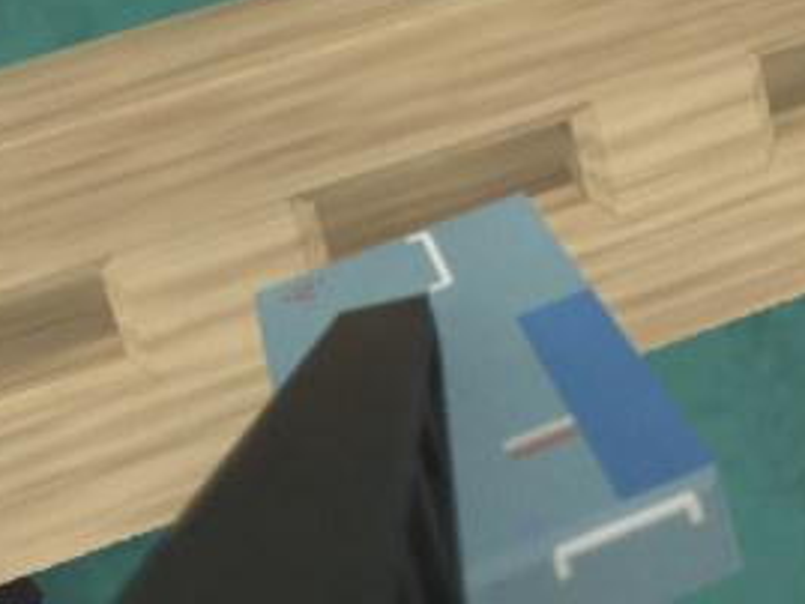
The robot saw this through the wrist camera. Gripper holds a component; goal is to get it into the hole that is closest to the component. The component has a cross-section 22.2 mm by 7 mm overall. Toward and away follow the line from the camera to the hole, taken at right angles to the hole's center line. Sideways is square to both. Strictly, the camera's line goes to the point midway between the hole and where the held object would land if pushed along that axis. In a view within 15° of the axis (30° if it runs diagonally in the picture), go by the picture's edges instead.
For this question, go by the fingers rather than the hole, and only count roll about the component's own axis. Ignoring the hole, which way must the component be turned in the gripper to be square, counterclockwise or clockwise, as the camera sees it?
It must be turned clockwise in the gripper.
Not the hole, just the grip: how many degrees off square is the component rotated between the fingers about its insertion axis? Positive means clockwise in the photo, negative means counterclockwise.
-2°
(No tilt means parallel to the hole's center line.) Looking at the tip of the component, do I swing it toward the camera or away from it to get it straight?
Away
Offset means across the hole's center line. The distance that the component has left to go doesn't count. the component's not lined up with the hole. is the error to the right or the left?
to the left
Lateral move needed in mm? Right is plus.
7 mm
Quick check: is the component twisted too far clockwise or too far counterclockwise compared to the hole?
counterclockwise
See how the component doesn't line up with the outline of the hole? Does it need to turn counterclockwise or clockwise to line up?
clockwise
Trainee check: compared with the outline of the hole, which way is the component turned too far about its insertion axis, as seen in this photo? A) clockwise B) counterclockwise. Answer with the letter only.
B
